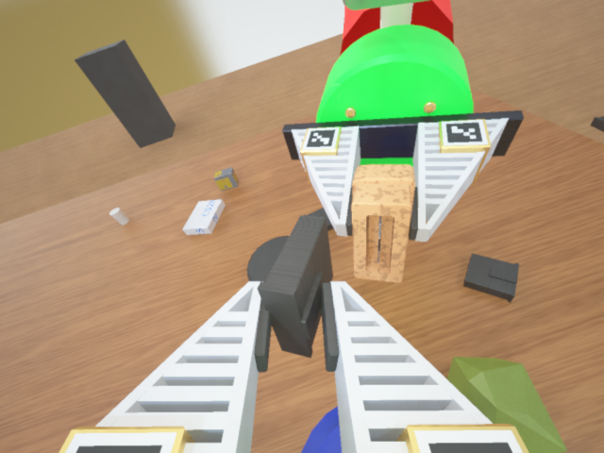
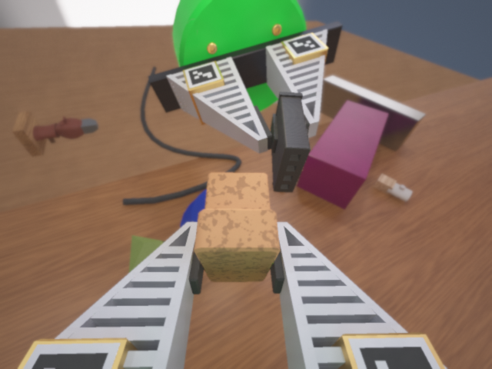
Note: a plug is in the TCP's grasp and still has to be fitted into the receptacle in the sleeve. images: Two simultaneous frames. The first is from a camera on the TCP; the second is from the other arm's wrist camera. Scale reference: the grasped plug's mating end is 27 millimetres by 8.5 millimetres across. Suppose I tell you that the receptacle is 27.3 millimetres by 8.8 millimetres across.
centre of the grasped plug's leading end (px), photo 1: [317, 248]
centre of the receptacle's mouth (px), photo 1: [378, 247]
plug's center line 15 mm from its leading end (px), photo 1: [304, 283]
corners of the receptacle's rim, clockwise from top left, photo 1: [366, 215], [394, 216], [389, 274], [365, 272]
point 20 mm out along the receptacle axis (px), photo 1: [374, 293]
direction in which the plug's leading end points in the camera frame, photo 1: [0.31, -0.62, 0.72]
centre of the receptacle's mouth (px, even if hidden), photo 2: [237, 202]
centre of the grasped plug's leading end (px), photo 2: [289, 173]
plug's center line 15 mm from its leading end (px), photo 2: [286, 144]
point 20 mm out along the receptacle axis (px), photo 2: [238, 160]
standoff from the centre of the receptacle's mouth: 9.0 mm
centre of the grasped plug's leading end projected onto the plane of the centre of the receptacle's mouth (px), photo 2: [292, 194]
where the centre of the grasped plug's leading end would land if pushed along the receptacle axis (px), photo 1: [323, 230]
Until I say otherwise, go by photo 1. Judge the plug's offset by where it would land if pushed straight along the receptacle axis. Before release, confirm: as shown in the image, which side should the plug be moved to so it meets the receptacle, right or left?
Right
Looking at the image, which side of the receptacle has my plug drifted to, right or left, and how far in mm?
Left, 19.9 mm
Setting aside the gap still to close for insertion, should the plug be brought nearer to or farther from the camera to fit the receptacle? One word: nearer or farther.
farther
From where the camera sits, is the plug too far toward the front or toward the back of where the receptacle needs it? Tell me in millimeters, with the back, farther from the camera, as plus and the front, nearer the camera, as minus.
-2.3 mm
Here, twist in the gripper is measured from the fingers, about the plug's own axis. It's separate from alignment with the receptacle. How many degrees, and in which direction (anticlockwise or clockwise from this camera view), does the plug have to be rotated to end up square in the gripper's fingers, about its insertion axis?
10°, clockwise
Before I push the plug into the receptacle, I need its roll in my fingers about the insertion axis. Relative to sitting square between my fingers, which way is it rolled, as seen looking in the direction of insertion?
Counterclockwise
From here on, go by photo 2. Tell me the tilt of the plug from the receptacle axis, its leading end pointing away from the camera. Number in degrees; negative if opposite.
0
